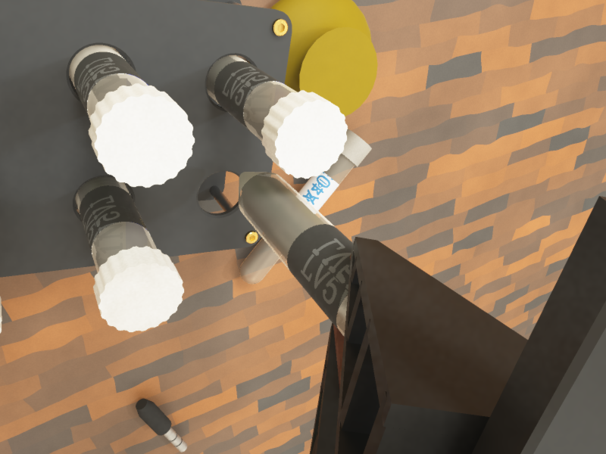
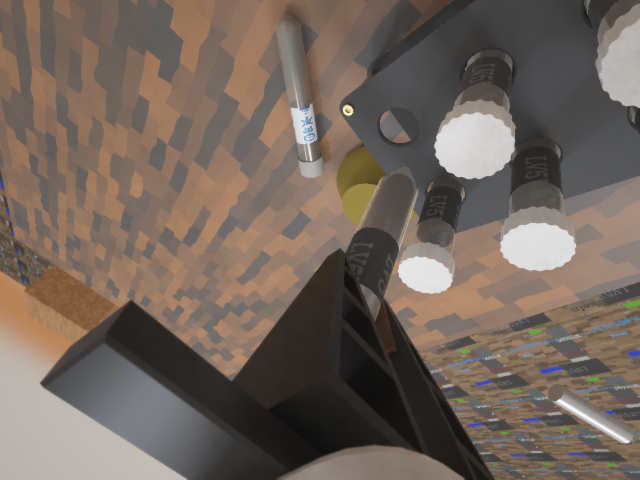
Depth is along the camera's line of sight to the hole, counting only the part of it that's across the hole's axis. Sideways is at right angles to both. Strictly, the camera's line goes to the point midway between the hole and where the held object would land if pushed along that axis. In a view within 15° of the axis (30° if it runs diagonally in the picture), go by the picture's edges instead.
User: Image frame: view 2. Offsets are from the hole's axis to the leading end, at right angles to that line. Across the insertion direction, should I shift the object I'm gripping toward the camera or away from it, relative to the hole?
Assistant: I should shift it toward the camera.
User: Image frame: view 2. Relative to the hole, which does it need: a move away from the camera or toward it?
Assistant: toward
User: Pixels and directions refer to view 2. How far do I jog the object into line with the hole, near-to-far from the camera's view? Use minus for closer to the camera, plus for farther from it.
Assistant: -9.5 mm
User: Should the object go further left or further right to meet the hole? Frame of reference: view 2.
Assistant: left
